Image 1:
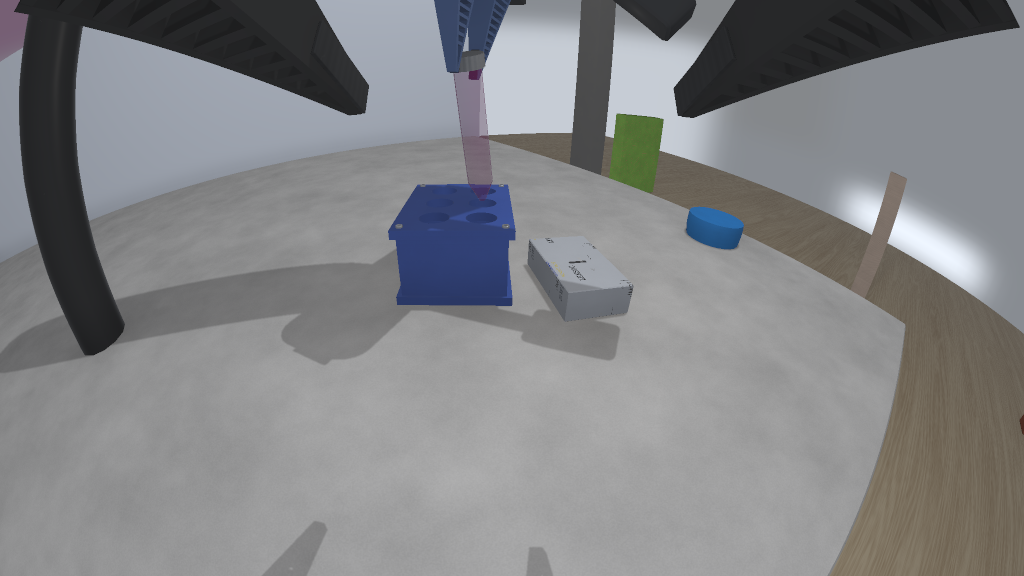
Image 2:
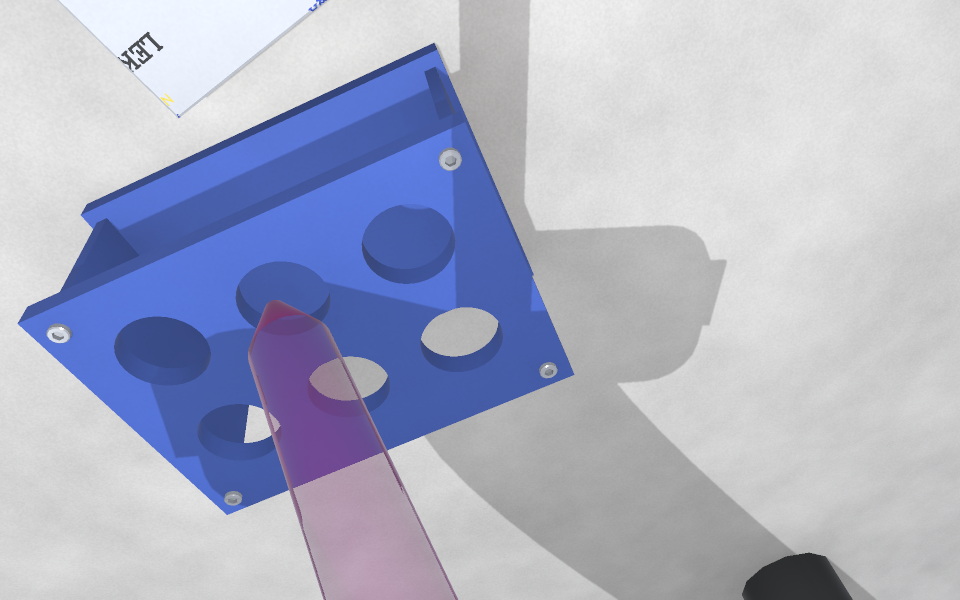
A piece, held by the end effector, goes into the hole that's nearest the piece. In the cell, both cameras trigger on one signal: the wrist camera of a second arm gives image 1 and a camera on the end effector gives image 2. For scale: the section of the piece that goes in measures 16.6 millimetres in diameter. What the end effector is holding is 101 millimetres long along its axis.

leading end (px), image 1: x=482, y=199
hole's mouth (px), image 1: x=482, y=202
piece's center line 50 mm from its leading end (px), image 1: x=474, y=133
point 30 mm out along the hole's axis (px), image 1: x=482, y=160
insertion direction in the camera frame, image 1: [-0.04, 0.86, 0.51]
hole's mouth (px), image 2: x=283, y=299
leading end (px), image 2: x=274, y=308
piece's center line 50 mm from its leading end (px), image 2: x=342, y=479
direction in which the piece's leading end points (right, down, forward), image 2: [-0.42, -0.55, 0.72]
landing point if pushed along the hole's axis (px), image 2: x=275, y=302
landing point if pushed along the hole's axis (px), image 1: x=482, y=202
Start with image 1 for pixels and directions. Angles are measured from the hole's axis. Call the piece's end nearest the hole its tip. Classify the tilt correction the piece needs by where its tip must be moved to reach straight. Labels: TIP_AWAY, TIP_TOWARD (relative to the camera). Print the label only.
TIP_TOWARD
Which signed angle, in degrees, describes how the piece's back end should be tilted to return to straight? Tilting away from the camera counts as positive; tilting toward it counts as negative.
+15°
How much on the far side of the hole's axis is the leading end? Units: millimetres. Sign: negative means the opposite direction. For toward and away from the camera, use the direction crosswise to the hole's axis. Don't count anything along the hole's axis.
1.9
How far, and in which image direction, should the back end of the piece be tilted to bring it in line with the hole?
6° to the right
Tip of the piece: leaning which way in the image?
Right
